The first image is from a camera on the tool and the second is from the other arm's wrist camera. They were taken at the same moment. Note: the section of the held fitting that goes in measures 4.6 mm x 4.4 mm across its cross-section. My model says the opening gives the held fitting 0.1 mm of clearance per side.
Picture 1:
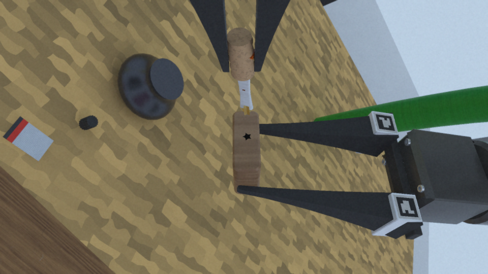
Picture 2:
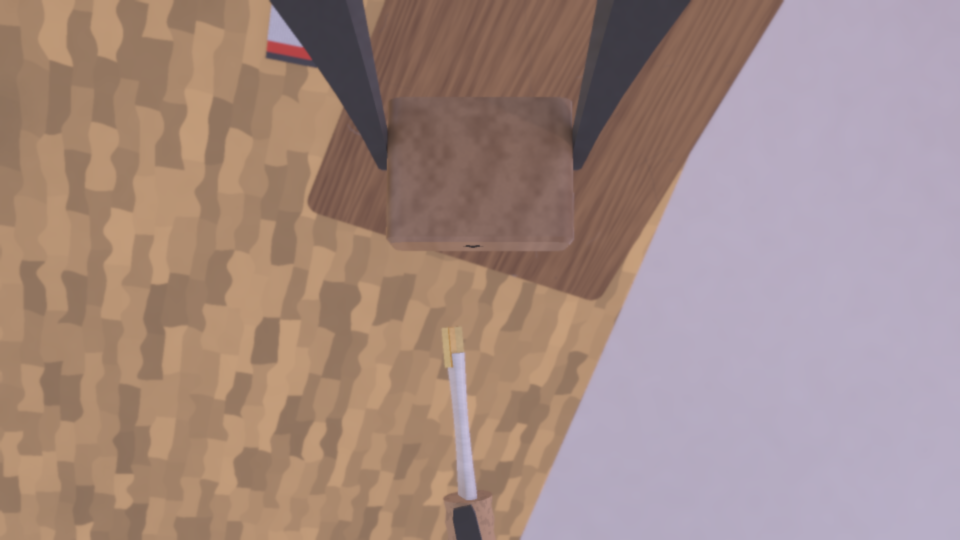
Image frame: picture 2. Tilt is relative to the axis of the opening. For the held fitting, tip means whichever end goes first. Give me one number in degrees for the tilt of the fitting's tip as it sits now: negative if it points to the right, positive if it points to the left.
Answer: +5°

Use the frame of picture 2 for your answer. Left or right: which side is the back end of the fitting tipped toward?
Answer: Right

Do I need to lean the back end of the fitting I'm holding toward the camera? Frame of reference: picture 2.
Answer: Yes.

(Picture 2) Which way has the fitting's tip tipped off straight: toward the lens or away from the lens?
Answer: Toward the lens, by 3°.

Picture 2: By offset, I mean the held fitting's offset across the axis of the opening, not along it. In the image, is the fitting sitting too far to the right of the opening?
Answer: No

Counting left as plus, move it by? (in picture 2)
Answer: -4.4 mm
